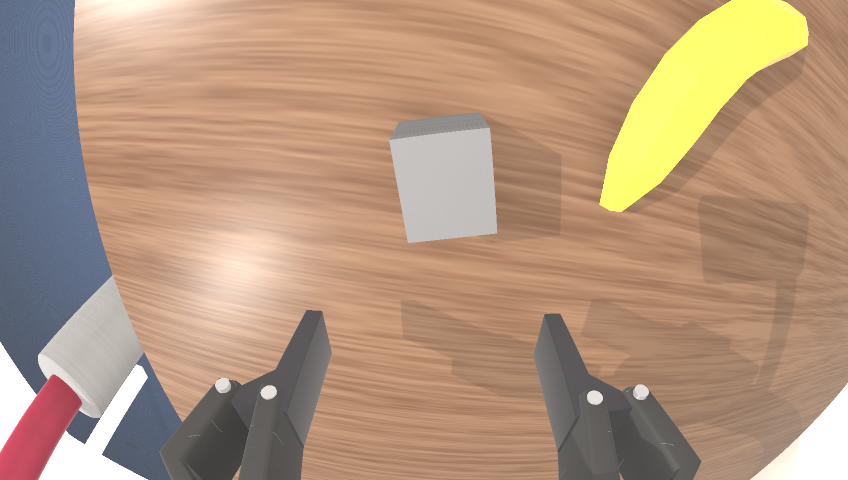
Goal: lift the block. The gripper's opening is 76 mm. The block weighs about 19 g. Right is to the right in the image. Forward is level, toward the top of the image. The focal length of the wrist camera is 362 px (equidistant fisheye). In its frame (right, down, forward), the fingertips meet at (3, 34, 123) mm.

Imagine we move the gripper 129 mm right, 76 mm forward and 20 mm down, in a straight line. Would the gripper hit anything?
Yes

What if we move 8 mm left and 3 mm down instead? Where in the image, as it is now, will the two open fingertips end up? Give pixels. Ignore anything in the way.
(309, 325) and (515, 330)

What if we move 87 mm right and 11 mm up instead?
(573, 357) and (727, 338)

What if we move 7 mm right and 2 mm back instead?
(345, 337) and (554, 338)

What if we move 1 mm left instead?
(324, 333) and (535, 336)
